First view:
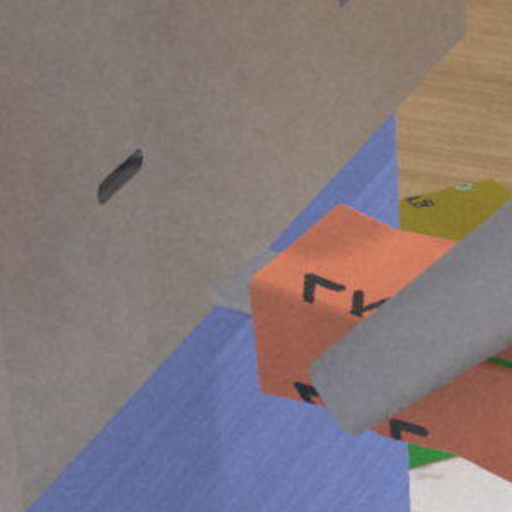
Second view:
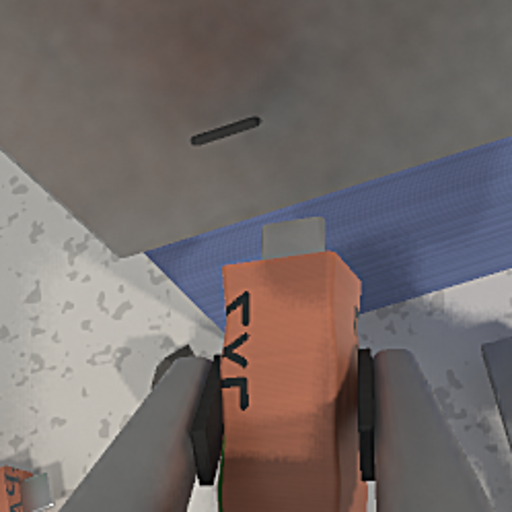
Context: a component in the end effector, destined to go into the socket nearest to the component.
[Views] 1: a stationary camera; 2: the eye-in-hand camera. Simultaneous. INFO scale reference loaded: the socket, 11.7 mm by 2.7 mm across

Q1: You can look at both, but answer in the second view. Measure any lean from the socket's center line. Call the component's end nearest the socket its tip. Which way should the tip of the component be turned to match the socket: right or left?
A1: Left

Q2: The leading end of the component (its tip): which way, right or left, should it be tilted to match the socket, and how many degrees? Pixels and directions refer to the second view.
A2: Left, 13°

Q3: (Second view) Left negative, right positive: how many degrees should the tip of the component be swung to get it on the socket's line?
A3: -13°

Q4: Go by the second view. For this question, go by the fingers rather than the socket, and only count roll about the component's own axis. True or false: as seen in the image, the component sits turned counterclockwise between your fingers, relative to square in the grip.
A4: True

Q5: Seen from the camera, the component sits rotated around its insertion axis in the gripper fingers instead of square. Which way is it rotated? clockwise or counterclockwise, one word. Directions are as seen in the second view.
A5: counterclockwise

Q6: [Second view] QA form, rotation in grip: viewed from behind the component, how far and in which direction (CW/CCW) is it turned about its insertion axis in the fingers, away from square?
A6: 14° CCW

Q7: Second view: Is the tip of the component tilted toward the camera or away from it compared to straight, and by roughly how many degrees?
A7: Toward the camera, 5°

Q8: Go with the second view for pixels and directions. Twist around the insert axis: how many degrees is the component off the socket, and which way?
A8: 7°, counterclockwise

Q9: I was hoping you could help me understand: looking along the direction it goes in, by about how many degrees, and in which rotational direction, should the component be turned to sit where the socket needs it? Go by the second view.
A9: 7° clockwise

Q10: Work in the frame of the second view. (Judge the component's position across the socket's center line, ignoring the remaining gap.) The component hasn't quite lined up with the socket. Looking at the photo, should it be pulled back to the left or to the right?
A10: It should be pulled back to the left.

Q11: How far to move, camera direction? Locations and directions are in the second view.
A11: 12.4 mm toward the camera.

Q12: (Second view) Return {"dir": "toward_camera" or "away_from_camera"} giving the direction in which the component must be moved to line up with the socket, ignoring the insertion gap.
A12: {"dir": "toward_camera"}

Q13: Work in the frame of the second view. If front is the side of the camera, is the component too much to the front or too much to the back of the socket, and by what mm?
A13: Too much to the back, 12.4 mm.
